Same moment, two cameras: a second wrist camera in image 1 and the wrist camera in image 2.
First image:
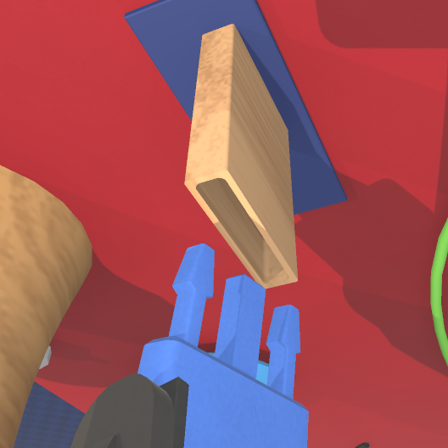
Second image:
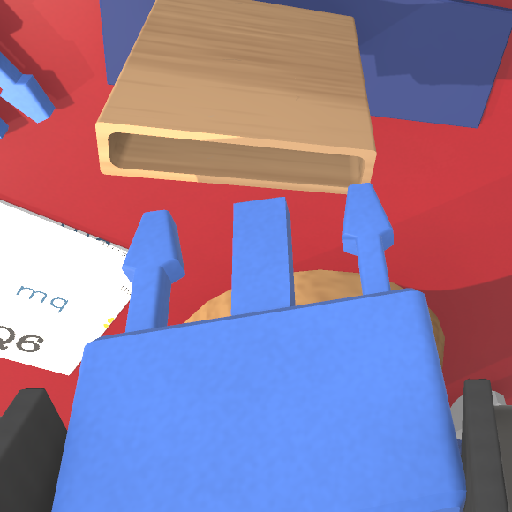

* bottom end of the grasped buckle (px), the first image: [246, 281]
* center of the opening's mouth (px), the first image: [246, 236]
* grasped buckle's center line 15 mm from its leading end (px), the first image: [235, 366]
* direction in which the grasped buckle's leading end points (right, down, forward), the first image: [0.12, -0.76, 0.64]
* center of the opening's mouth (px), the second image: [243, 162]
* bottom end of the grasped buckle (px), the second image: [262, 207]
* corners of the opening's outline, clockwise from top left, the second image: [106, 131], [366, 157], [360, 188], [110, 167]
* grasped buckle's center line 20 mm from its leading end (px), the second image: [265, 353]
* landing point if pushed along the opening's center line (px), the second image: [265, 171]
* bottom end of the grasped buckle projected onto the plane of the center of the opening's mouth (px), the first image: [246, 246]
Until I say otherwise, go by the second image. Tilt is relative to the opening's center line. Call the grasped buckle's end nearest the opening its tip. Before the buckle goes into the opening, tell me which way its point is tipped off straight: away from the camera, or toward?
Toward
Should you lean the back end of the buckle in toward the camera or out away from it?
toward
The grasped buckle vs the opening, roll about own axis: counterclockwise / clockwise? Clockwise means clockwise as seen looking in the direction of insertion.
counterclockwise
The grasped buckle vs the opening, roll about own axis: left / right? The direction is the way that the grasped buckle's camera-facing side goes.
left
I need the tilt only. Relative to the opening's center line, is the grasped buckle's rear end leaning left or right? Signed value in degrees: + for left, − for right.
-4
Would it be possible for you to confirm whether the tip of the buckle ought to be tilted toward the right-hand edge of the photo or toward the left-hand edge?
It ought to be tilted toward the right-hand edge.
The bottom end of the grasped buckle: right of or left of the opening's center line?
right
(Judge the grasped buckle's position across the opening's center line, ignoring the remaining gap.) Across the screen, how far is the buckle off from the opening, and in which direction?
3.0 mm to the right
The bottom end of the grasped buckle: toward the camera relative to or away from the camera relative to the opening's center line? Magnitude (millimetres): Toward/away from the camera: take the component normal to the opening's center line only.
away, 1.1 mm
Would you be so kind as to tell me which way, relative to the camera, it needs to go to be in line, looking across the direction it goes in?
Toward the camera
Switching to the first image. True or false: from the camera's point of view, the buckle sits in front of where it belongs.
False
